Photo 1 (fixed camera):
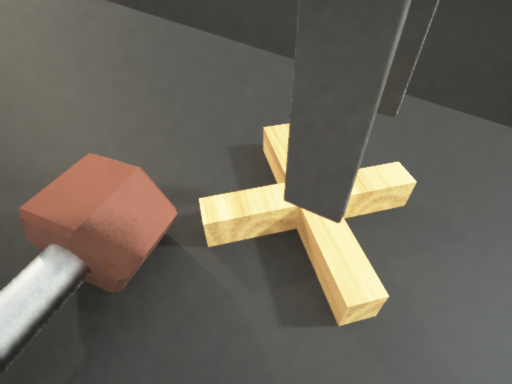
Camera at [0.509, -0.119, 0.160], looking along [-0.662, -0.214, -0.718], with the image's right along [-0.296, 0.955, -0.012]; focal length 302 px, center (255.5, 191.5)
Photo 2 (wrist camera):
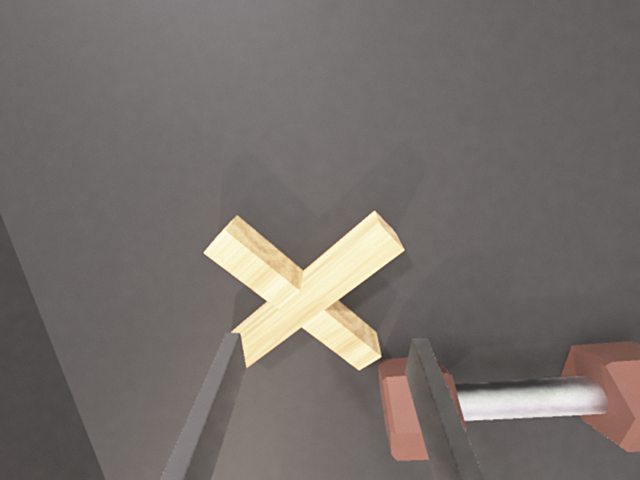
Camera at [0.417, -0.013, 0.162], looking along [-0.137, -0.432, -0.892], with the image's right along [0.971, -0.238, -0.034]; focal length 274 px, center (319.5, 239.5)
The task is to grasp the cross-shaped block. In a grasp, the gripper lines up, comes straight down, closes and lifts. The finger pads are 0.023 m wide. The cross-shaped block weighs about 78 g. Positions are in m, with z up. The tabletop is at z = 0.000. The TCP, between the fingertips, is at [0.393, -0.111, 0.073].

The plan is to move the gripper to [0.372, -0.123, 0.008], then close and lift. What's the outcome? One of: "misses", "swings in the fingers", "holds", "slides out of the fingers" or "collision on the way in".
holds

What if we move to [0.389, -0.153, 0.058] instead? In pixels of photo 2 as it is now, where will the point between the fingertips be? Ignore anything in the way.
[336, 379]

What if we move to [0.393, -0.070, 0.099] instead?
[293, 324]

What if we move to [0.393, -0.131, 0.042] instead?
[333, 330]

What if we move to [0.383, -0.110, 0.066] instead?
[305, 339]
